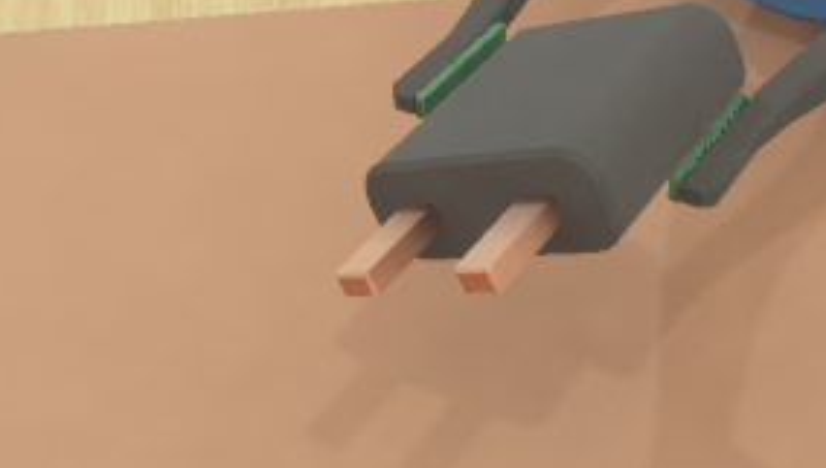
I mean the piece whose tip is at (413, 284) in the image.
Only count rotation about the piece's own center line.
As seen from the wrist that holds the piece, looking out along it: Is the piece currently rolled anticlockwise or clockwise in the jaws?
Clockwise

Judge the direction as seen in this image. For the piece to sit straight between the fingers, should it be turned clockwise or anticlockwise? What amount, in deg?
24.3° clockwise

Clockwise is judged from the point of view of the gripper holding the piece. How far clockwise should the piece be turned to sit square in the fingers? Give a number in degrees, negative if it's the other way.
-24.3
